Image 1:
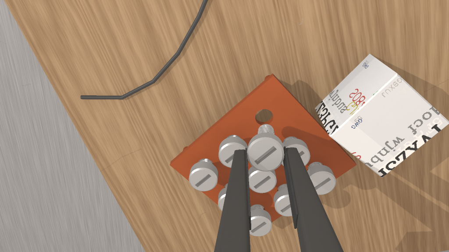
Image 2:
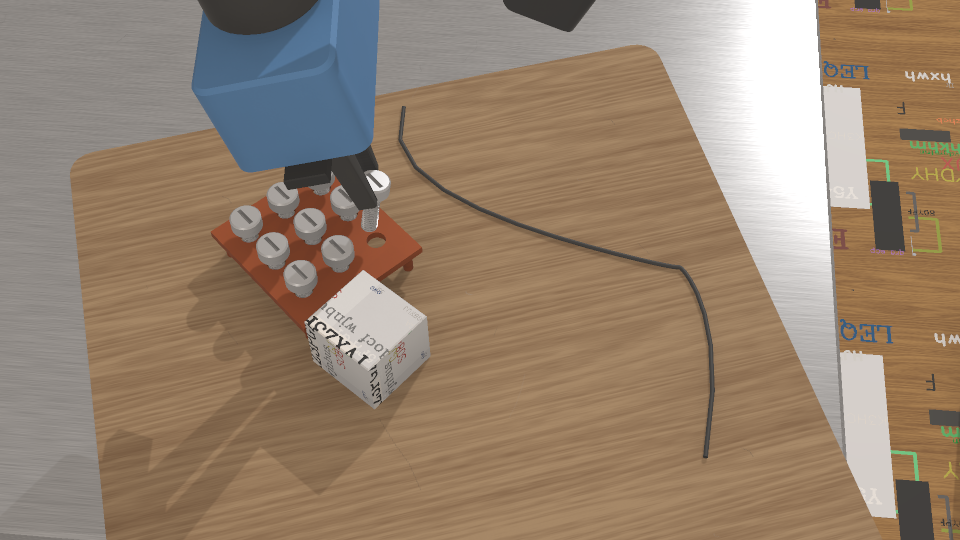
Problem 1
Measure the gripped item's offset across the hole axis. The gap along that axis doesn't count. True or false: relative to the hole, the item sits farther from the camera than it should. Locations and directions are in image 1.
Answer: True
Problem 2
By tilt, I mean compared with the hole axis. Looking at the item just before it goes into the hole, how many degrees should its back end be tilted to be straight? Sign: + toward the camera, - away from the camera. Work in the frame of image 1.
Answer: -10°
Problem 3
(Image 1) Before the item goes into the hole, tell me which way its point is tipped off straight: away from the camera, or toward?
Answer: Away
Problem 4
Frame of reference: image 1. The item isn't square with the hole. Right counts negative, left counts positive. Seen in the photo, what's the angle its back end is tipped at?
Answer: 4°
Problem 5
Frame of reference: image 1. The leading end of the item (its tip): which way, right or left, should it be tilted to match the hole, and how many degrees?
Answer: Left, 4°
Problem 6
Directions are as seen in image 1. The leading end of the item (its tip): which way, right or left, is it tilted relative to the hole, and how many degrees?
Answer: Right, 4°
